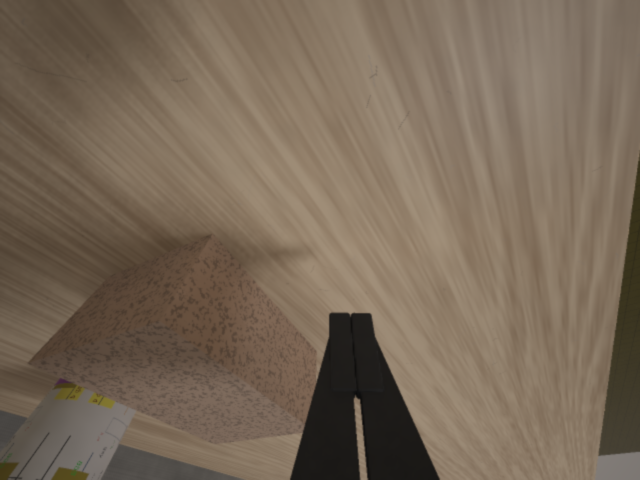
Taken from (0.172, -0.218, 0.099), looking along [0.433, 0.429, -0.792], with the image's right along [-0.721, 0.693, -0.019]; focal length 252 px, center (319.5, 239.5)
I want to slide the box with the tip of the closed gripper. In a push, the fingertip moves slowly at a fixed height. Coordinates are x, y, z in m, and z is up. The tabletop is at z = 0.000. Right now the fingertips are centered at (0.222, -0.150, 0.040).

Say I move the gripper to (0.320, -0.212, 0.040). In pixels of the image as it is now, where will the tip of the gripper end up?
(94, 345)

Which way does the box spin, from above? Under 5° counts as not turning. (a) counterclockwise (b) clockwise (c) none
a
